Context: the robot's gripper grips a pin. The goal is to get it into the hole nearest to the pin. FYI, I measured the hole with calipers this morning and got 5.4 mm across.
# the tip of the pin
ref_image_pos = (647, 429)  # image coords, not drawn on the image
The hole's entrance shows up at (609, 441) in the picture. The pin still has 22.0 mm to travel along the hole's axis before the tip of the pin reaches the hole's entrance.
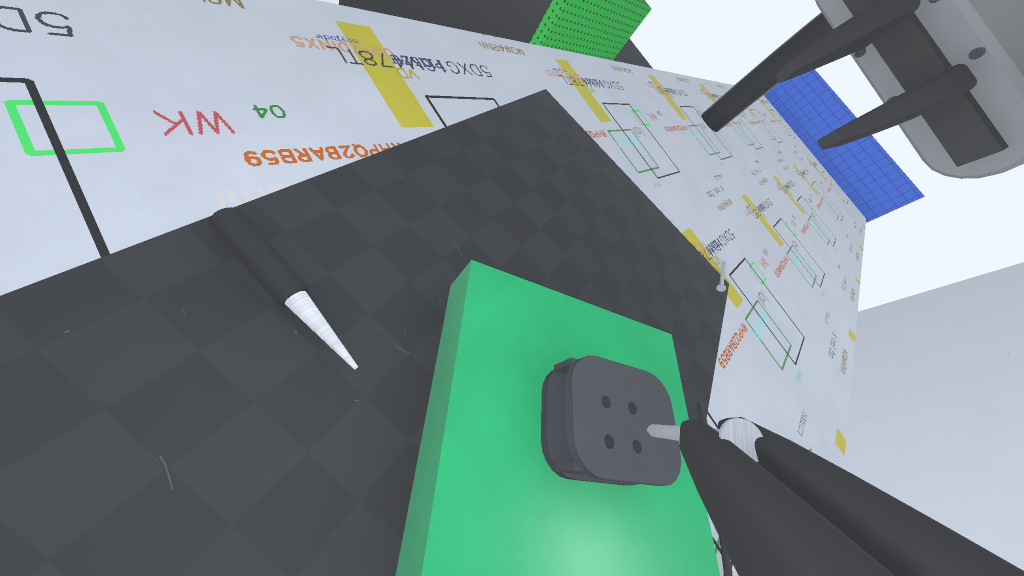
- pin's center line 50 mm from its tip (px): (732, 439)
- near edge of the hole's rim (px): (604, 442)
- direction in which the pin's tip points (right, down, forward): [0.01, 0.35, 0.94]
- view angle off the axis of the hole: 45 deg
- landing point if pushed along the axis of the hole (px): (604, 435)
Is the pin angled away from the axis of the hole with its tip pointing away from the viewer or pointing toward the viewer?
away
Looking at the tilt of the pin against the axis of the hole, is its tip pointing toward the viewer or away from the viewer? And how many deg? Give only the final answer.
away, 31 deg
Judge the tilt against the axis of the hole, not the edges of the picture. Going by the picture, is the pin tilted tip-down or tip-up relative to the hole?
tip-up
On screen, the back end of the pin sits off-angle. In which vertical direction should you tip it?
Up
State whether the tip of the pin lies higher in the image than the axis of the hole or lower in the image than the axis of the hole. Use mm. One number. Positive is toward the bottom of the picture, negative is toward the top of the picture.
-2.3
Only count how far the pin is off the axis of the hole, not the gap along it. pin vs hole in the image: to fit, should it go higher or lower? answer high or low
low
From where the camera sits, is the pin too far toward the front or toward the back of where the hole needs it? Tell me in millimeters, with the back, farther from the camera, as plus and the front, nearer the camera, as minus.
-2.0 mm
